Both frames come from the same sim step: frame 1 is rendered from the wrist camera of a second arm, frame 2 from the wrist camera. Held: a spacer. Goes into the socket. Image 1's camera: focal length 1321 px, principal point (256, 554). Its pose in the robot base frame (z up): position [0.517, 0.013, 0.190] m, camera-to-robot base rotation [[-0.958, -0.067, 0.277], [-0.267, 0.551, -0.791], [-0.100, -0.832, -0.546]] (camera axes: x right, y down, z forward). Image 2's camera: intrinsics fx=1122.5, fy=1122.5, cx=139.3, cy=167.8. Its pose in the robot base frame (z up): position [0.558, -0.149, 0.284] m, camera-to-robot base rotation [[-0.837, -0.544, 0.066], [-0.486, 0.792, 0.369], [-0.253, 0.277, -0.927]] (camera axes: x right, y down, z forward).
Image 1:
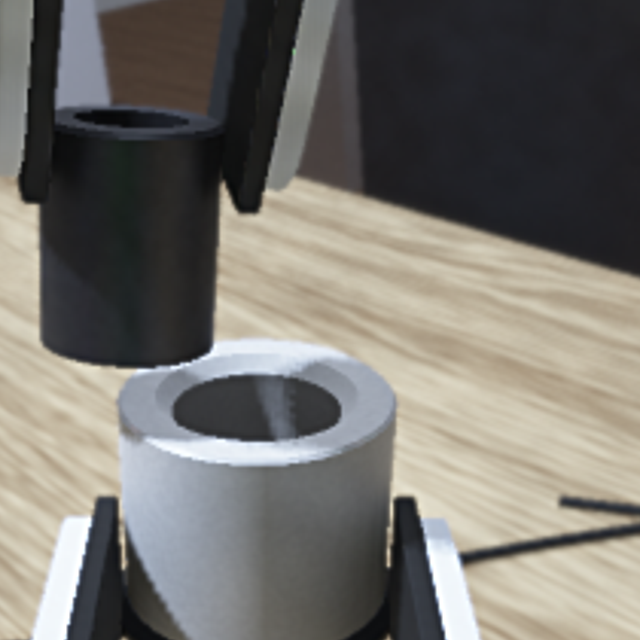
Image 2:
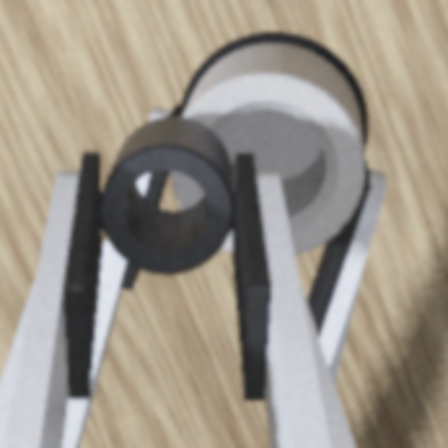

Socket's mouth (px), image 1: (256, 394)
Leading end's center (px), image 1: (127, 340)
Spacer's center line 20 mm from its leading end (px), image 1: (131, 120)
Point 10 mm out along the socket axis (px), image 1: (257, 298)
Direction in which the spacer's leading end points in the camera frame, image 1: [-0.06, 0.89, 0.44]
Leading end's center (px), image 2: (173, 174)
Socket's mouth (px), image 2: (266, 169)
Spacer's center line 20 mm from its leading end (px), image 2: (166, 211)
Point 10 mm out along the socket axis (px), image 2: (262, 191)
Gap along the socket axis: 6.7 mm
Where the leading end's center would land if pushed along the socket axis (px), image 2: (178, 160)
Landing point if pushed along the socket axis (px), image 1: (130, 404)
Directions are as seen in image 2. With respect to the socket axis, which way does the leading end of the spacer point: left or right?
Left
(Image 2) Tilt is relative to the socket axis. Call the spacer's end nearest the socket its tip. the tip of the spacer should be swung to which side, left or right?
right
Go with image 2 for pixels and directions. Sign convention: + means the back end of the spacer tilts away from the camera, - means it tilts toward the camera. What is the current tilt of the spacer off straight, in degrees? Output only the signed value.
-6
